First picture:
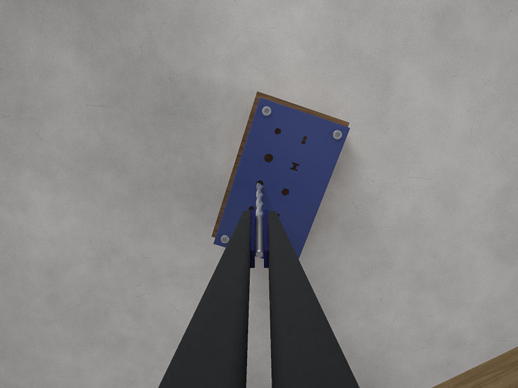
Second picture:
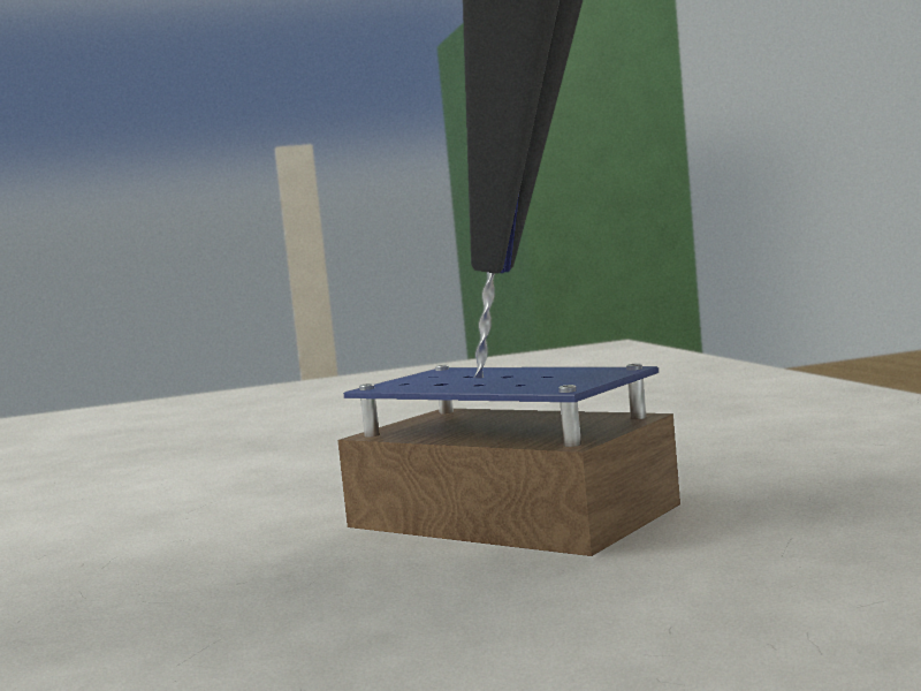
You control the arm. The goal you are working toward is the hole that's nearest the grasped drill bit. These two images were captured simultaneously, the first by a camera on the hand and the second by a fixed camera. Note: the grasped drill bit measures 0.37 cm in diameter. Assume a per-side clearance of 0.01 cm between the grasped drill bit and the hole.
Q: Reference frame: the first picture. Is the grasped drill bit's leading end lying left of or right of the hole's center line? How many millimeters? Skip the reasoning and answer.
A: left, 0.1 mm
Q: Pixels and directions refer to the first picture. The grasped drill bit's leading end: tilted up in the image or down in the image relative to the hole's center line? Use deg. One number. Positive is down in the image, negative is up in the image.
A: -13
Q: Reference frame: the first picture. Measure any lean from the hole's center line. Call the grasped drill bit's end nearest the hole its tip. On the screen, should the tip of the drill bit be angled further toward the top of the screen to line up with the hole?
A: No
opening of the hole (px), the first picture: [259, 184]
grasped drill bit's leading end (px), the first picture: [259, 185]
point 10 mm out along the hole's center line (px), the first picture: [259, 188]
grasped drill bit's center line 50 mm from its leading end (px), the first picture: [259, 237]
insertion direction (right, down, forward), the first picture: [0.00, -0.27, 0.96]
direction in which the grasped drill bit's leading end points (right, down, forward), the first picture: [0.00, -0.47, 0.88]
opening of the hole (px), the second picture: [479, 385]
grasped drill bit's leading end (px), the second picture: [478, 377]
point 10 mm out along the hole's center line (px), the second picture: [476, 353]
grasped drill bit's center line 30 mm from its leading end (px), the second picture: [490, 281]
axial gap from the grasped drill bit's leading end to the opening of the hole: 2.4 mm
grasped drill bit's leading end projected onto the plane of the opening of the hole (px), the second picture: [479, 385]
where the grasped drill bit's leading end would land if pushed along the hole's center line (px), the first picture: [259, 184]
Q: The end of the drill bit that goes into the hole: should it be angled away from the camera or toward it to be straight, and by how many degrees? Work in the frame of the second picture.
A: Toward the camera, 4°
